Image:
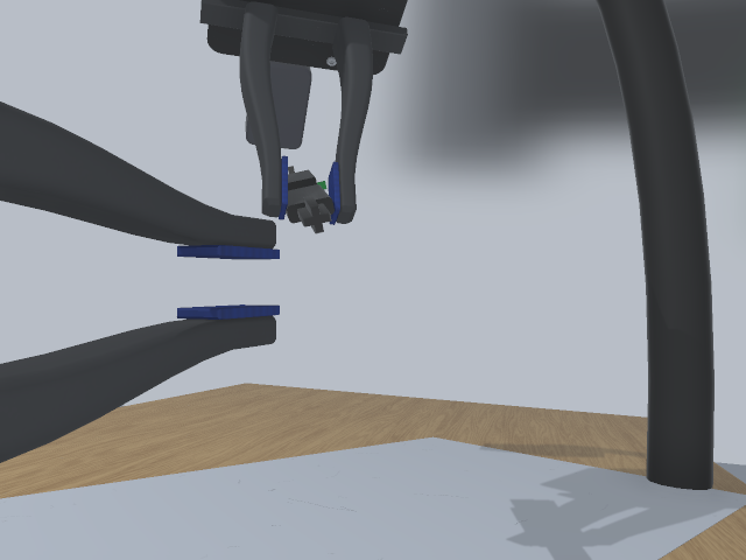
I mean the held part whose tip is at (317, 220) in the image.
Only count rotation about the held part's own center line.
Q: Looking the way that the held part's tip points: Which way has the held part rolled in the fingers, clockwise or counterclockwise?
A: Clockwise
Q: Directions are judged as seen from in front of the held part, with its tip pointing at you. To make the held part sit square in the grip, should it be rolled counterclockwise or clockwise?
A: Clockwise
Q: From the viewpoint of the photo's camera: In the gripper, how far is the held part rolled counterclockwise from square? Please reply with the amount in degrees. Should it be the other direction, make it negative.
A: +18.5
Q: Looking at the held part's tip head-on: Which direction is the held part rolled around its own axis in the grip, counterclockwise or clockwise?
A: Counterclockwise
